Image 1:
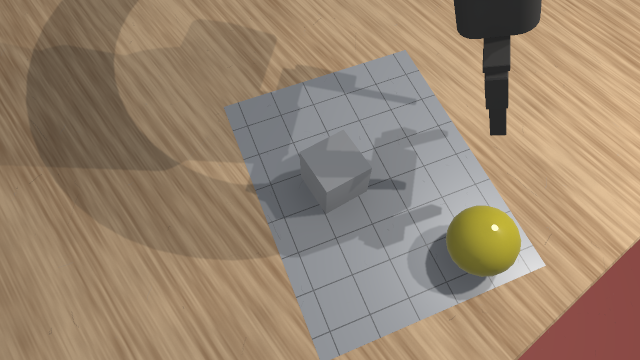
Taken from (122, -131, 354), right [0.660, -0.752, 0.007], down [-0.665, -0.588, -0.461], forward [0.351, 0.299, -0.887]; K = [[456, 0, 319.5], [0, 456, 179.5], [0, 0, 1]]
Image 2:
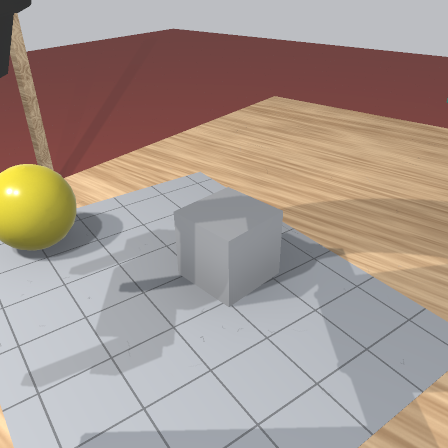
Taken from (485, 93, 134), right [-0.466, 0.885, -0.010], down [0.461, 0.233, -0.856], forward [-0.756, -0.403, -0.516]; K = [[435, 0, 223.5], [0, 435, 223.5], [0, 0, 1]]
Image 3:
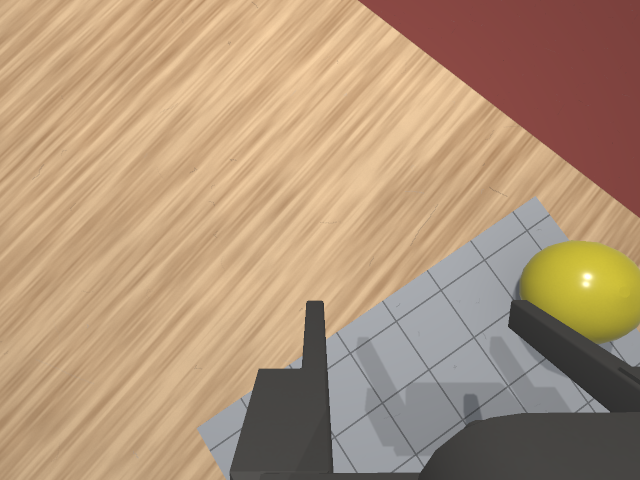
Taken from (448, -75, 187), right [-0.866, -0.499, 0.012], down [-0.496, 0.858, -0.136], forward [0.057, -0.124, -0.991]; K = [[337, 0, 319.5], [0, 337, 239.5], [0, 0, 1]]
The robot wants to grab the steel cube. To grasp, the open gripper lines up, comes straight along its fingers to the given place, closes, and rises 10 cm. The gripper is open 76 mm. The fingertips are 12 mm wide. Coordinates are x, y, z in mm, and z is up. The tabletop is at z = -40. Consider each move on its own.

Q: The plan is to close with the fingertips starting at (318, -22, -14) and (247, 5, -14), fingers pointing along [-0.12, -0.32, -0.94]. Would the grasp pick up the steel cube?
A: Yes.

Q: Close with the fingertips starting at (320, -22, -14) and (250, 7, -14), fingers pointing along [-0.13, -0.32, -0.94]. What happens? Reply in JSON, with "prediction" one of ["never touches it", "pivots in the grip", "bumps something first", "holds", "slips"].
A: {"prediction": "holds"}

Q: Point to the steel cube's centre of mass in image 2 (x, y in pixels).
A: (228, 243)

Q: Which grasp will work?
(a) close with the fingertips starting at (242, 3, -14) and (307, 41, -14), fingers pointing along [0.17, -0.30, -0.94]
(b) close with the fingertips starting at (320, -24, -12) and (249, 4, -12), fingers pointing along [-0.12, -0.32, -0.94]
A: (b)

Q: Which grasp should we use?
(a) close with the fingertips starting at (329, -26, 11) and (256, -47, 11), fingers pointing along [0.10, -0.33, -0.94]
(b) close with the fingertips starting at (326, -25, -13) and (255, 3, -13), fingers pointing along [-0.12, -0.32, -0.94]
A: (b)
